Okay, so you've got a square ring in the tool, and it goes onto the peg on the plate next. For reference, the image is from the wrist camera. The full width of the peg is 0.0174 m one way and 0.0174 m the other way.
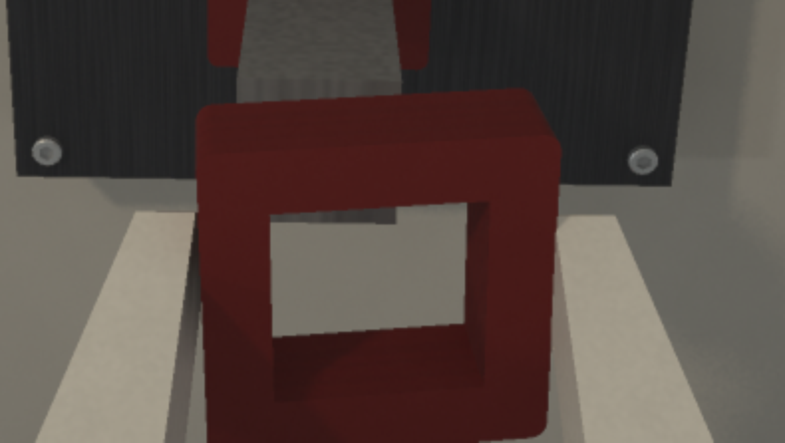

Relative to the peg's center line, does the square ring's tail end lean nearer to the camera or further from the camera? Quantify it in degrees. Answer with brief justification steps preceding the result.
Leading end at (367, 244)
10 mm back along its center line: (380, 304)
If it were straight, that would be at (370, 306)
The difference has a component of 1.5 px nearer to the camera
At about 9.13 px/mm, that's 1.5 / 9.13 = 0.2 mm
Its tail end leans asin(0.2 / 10) = 1° that way, so its leading end points further from the camera
Answer: Nearer, 1 degree
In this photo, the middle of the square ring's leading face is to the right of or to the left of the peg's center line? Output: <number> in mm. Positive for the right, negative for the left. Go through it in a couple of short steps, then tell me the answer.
Leading end at (367, 244), peg at (318, 152)
Gap along the axis ≈ 10.7 mm
Pushed straight on, it lands at (364, 186)
Its miss has a component of 45.2 px to the right
Scale that way ≈ 9.29 px/mm
Offset = 45.2 / 9.29 = 4.9 mm
Answer: +4.9
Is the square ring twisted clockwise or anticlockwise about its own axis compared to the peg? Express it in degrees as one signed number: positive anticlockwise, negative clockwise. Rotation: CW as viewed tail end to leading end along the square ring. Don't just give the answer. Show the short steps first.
Across its leading end, its midline runs from (201, 254) to (528, 233)
Matched to the peg, that would run from (201, 251) to (528, 237)
So it's rolled about 2° anticlockwise
Answer: +2
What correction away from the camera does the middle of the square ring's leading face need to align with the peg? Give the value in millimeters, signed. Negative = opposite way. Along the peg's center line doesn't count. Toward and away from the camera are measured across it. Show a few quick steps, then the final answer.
Leading end at (367, 244), peg at (318, 152)
Gap along the axis ≈ 10.7 mm
Pushed straight on, it lands at (364, 186)
Its miss has a component of 34.7 px further from the camera
Scale that way ≈ 8.18 px/mm
Offset = 34.7 / 8.18 = 4.2 mm
Answer: -4.2
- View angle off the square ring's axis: 34 degrees
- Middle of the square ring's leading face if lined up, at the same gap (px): (317, 208)
